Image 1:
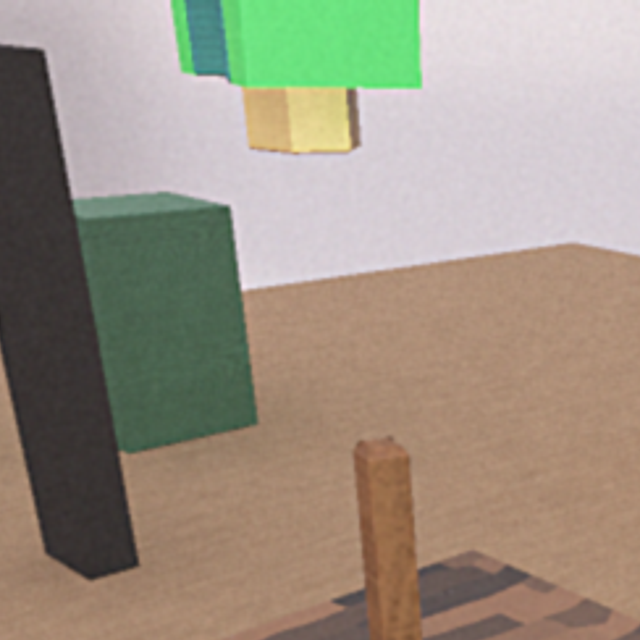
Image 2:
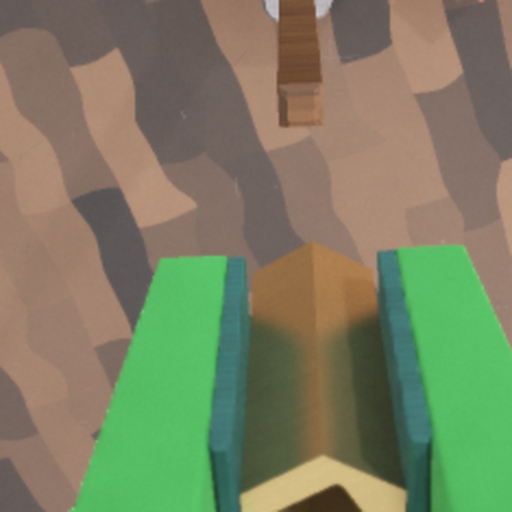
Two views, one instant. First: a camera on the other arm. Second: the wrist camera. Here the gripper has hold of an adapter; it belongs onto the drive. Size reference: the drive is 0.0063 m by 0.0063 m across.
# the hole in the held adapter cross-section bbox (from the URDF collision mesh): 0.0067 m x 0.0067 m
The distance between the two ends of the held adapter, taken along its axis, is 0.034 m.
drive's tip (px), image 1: x=380, y=442
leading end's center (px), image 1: x=306, y=148
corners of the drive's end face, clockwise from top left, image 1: x=356, y=440, x=390, y=435, x=404, y=445, x=369, y=450
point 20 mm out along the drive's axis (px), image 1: x=368, y=300
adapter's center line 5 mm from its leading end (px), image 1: x=302, y=104
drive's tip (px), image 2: x=301, y=108
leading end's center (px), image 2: x=313, y=298
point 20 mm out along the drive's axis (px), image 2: x=303, y=167
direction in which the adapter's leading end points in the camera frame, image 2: [0.00, -0.46, 0.89]
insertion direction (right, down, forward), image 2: [0.00, -0.46, 0.89]
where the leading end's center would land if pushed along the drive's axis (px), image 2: x=306, y=153
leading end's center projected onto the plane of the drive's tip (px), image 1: x=335, y=450
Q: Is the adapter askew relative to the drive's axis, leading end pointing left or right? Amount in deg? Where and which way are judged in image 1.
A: 0°
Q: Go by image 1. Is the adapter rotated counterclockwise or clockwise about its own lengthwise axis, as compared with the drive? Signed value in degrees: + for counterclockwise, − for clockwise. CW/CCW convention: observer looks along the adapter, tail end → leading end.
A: 29
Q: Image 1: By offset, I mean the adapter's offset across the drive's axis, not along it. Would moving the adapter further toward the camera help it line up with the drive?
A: No
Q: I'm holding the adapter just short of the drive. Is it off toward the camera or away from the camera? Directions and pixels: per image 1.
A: It's off toward the camera.
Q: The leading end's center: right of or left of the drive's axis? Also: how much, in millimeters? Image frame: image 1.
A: left, 6.1 mm
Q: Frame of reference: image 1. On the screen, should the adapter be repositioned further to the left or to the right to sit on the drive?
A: It should be repositioned further to the right.
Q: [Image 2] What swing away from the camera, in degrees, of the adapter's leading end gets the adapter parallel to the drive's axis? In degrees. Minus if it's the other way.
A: 0
